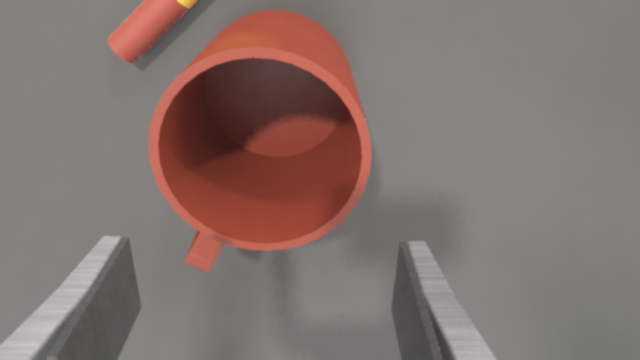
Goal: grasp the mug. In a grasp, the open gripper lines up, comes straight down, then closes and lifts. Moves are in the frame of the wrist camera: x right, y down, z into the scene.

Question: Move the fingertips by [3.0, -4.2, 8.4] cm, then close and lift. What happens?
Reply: It's held firmly, and lifts cleanly.
